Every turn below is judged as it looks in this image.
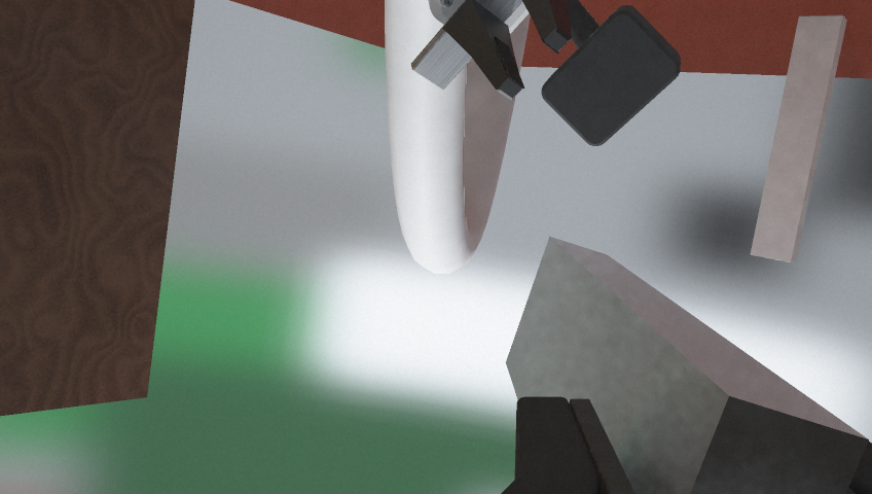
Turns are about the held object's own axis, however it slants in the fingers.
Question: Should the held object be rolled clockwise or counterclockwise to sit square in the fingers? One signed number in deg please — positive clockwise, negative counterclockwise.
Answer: -18
